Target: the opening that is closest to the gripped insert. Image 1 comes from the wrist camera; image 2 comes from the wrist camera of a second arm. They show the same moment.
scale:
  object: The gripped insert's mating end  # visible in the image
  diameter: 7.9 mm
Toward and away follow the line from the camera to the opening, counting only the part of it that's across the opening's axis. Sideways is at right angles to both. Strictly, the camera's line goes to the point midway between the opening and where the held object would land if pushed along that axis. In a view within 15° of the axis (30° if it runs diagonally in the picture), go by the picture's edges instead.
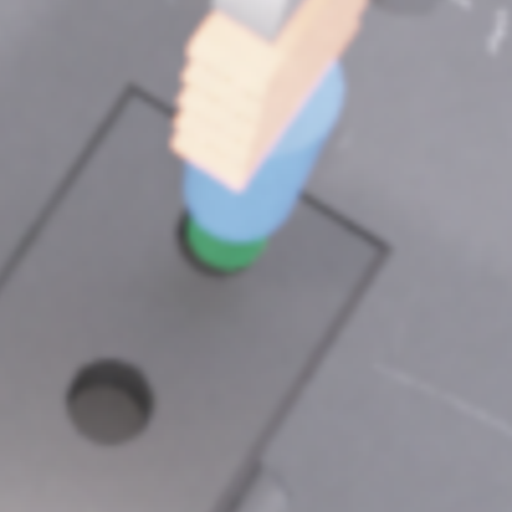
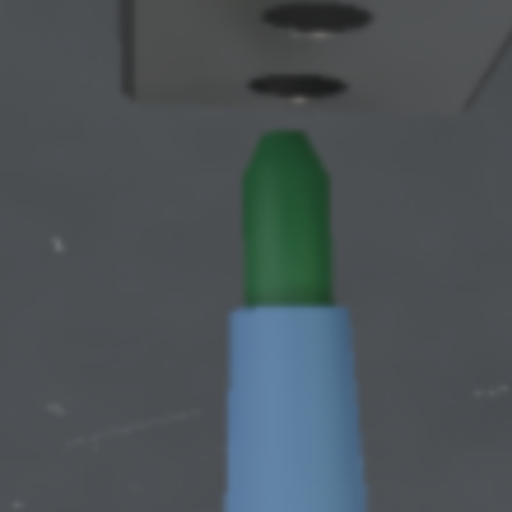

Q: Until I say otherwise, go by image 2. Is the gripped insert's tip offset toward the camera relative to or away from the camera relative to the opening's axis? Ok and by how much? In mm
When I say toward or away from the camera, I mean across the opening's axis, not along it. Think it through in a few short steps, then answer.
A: Image 2: tip at (283, 134), opening at (297, 87)
Image 1: tip at (225, 244), opening at (219, 234)
Let g be the gap along the axis, d the offset away from image 2's camera, and s the offset to the right in image 2
s ≈ -1.2 mm
In image 2 it looks 4.3 mm out along the axis: 0.97 g + 0.26 d = 4.3
In image 1 it looks -0.7 mm out along the axis: 0.27 g + 0.95 d + 0.13 s = -0.7
Solving: g = 5.0 mm, d = -2.0 mm
=> Toward, 2.0 mm
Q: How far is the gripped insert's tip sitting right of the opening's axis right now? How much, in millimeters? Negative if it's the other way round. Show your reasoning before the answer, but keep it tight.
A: Tip at (283, 134), opening at (297, 87)
Gap along the axis ≈ 4.9 mm
Pushed straight in, it lands at (285, 81)
Its miss has a component of 12.8 px left
Scale that way ≈ 10.97 px/mm
Offset = 12.8 / 10.97 = 1.2 mm
=> -1.2
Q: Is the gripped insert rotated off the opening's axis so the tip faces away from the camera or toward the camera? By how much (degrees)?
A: Toward, 4°
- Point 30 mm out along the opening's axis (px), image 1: (251, 153)
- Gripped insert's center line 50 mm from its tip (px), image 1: (276, 43)
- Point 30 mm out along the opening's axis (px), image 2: (290, 414)
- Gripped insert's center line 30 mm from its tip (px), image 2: (294, 469)
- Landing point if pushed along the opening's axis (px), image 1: (220, 255)
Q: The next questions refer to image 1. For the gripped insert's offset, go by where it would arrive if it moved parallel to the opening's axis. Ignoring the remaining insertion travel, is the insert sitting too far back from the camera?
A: No.
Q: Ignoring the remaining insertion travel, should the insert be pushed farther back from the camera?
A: Yes.
